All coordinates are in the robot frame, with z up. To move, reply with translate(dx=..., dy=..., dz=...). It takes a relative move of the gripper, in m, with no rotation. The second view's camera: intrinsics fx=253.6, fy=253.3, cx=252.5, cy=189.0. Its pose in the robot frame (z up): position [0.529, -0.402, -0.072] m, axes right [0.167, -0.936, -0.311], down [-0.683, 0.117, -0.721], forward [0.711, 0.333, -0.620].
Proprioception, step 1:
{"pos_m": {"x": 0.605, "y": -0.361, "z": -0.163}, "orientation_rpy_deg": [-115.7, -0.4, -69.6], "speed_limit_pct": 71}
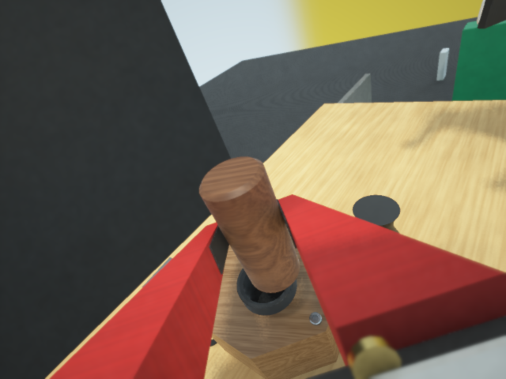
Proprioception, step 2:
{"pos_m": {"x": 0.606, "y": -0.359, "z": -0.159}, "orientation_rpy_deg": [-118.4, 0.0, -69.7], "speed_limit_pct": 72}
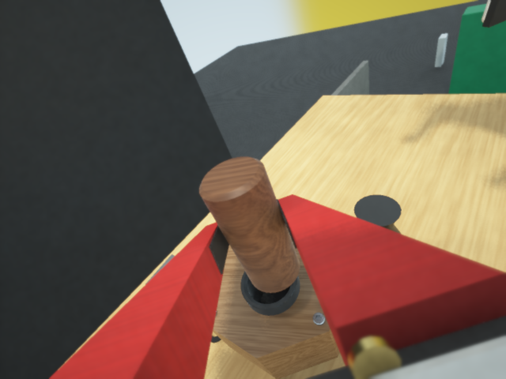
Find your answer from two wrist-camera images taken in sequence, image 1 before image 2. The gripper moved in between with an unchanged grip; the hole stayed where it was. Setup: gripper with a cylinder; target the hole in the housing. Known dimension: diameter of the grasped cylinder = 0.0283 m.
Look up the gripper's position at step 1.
{"x": 0.605, "y": -0.361, "z": -0.163}
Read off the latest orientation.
[-118.4, 0.0, -69.7]
